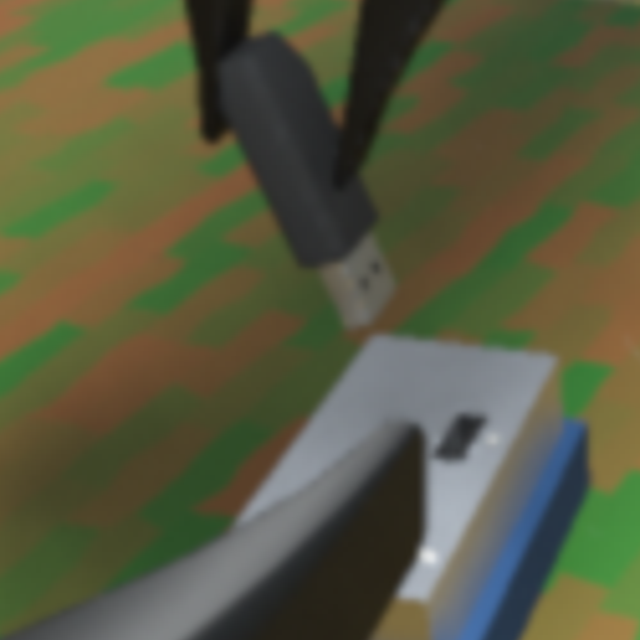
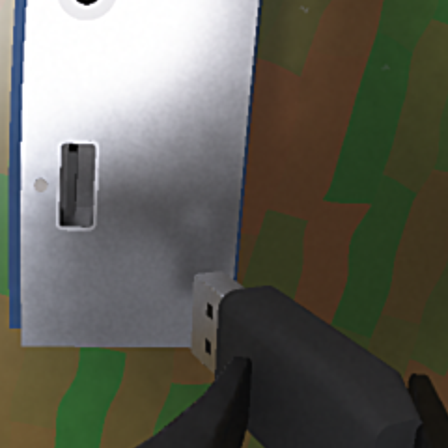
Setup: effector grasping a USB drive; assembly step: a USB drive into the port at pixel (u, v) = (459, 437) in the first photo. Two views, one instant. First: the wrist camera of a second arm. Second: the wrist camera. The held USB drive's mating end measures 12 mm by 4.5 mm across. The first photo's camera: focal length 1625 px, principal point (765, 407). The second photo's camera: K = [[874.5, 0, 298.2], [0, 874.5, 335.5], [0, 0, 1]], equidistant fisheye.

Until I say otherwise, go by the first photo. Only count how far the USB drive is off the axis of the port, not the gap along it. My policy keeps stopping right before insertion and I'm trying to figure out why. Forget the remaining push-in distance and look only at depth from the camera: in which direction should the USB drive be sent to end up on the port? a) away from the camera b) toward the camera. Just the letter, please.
b

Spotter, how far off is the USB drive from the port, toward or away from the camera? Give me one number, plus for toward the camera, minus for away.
-21.4 mm

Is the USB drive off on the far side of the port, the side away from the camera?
Yes

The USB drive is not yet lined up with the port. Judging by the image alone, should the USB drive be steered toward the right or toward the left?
Toward the right

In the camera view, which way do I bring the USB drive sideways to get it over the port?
To the right

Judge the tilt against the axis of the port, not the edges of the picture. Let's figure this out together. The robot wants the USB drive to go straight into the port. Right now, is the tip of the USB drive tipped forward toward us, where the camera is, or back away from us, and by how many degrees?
Forward toward us, 8 degrees.

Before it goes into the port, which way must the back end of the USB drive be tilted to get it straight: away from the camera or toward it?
The back end must be tilted 8° toward the camera.

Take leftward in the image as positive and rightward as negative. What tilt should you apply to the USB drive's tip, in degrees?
16°

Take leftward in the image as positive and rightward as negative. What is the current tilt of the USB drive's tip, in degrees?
-16°
